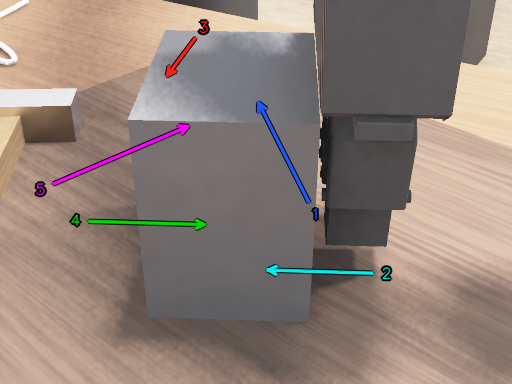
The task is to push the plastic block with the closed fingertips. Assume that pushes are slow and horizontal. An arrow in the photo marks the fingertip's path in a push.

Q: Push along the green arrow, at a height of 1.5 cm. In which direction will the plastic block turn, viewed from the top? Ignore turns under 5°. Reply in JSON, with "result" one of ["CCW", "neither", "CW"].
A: {"result": "neither"}
